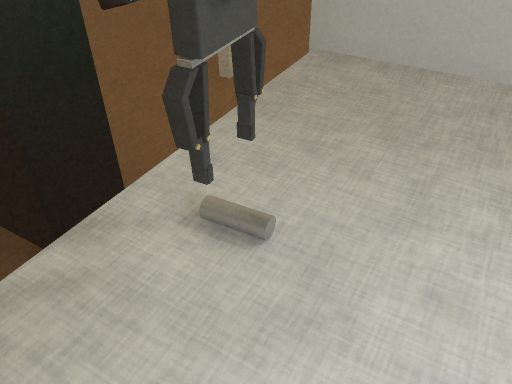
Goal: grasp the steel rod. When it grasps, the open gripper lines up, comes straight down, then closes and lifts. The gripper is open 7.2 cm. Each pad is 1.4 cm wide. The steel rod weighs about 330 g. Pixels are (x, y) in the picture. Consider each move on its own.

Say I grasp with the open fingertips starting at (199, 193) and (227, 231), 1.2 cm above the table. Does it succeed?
No

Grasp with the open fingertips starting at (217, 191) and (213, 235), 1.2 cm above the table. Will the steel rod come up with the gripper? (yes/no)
yes

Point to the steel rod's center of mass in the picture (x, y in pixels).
(237, 217)

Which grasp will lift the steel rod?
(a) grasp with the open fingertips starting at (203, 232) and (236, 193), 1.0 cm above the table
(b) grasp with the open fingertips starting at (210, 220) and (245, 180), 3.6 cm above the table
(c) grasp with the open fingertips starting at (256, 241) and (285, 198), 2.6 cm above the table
(a)

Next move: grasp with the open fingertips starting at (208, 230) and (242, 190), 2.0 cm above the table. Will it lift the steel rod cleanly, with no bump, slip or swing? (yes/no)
no

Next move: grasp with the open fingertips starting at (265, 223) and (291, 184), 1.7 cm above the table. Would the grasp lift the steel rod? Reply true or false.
false

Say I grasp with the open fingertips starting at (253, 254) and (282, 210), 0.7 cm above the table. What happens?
It's held firmly, and lifts cleanly.

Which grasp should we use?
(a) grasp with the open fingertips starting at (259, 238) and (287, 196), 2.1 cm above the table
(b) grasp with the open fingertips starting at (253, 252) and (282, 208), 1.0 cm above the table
(b)

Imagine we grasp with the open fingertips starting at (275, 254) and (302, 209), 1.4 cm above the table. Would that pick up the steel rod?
No
